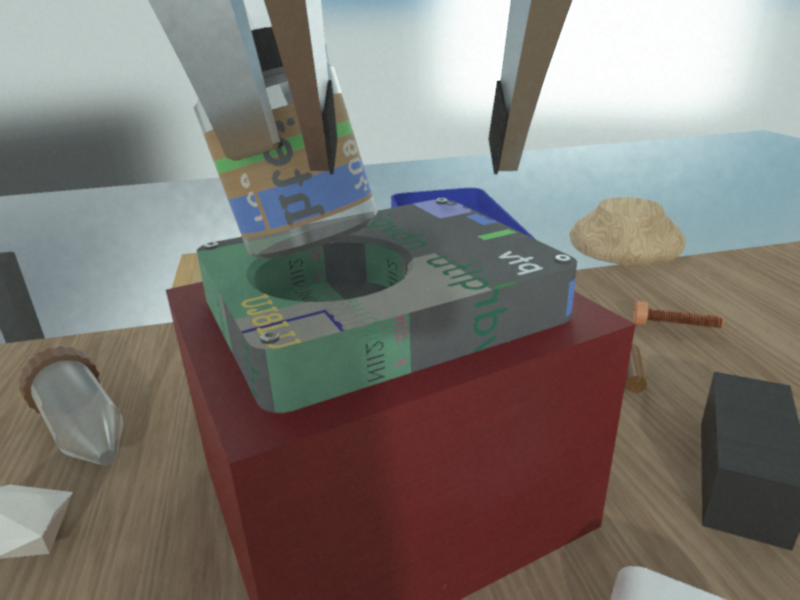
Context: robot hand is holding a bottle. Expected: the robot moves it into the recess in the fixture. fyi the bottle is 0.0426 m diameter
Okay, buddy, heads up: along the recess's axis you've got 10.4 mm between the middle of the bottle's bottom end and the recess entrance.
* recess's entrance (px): (331, 264)
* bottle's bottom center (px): (315, 237)
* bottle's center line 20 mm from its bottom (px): (294, 175)
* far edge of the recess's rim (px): (327, 238)
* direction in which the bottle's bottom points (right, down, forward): [0.28, 0.92, 0.29]
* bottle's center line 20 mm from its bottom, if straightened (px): (308, 174)
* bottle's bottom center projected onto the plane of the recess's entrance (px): (318, 267)
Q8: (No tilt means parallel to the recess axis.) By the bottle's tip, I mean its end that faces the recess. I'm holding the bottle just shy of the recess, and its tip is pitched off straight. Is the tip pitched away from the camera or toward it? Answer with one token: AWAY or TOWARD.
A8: TOWARD
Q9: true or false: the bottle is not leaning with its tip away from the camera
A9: true
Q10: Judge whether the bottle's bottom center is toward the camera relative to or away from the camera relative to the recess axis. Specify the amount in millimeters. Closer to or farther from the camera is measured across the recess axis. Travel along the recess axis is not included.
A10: toward, 1.2 mm
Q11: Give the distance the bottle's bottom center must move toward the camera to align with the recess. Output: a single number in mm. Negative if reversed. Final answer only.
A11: -1.2
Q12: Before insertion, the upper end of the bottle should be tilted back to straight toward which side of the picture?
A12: Right
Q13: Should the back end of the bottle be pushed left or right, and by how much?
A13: Right, 13°
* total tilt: 17 deg
